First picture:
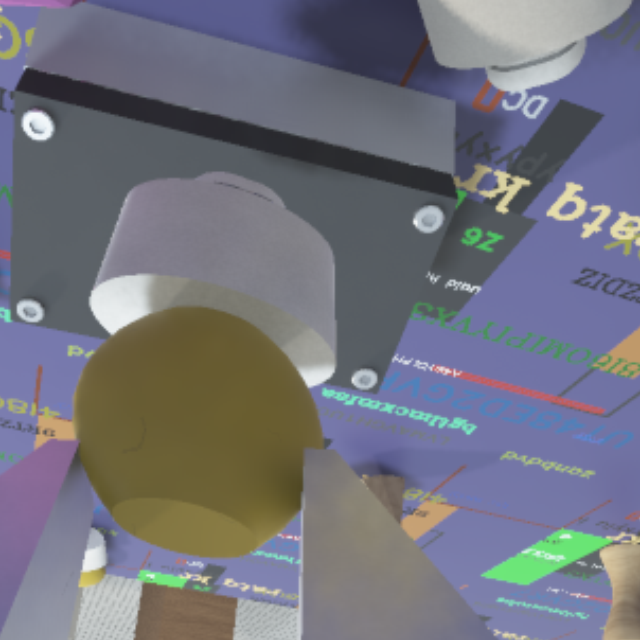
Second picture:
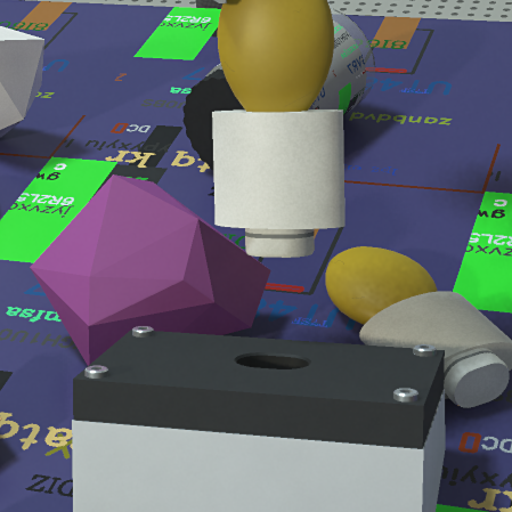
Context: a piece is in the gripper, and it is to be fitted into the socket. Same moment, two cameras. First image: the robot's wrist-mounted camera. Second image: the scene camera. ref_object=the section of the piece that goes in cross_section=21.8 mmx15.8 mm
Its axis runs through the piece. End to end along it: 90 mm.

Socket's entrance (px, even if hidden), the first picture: x=230, y=249

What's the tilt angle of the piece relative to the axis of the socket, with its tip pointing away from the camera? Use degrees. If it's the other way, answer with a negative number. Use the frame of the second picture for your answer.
-2.9

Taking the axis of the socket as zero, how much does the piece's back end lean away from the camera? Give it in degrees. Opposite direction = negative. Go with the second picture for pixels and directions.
+2.9
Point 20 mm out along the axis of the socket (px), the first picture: x=227, y=296

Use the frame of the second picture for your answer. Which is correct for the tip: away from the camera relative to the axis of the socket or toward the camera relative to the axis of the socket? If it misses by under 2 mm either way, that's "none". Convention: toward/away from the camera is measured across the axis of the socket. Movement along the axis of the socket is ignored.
Away

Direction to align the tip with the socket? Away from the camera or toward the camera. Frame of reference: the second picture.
Toward
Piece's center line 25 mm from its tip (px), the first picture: x=225, y=275

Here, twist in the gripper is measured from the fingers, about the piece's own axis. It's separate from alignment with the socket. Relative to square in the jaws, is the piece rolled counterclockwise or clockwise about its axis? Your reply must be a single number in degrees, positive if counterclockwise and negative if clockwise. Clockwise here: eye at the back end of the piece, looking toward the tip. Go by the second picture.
-17.2
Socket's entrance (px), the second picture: x=272, y=360
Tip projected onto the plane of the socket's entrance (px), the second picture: x=279, y=340
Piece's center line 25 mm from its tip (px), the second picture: x=278, y=174
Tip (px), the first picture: x=235, y=213
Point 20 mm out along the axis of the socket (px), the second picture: x=273, y=296
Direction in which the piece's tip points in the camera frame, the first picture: [0.03, -0.71, 0.71]
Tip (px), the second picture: x=280, y=253

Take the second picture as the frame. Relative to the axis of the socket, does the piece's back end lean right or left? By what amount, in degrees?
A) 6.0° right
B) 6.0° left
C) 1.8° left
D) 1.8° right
C

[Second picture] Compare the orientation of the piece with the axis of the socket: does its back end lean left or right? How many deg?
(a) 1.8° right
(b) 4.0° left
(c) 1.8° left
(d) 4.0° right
c
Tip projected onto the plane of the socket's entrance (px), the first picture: x=240, y=150

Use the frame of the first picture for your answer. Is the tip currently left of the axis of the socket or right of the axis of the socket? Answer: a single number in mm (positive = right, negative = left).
0
